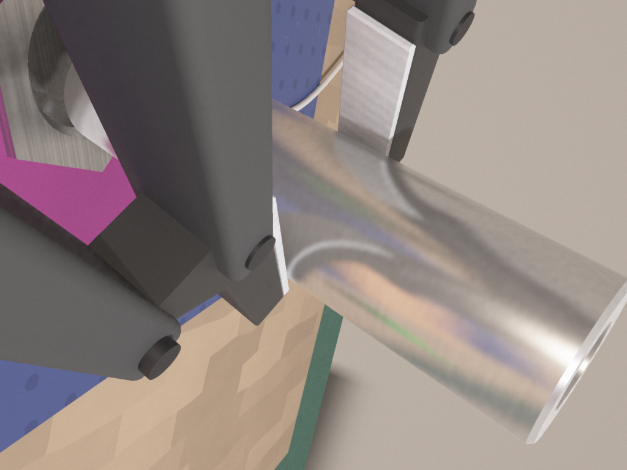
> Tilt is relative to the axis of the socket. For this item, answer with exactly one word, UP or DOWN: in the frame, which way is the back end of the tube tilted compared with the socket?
DOWN

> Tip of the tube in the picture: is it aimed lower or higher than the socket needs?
higher

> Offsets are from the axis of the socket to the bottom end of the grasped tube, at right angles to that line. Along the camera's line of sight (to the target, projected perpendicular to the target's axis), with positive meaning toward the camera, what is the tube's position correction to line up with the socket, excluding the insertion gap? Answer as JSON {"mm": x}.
{"mm": 5}

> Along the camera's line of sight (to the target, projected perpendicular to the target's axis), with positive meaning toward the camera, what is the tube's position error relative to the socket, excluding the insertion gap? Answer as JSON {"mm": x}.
{"mm": -5}

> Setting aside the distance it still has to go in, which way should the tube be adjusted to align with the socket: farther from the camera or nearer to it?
Nearer

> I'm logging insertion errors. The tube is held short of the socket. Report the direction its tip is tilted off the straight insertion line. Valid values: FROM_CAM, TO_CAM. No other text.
FROM_CAM

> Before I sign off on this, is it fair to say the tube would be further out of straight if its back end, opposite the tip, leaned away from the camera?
No

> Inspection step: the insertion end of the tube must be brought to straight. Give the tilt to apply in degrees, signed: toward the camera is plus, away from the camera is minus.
16°

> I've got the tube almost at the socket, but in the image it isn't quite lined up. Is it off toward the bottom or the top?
bottom

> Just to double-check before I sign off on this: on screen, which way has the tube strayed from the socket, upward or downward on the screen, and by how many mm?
Downward, 4 mm

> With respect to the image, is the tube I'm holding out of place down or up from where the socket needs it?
down
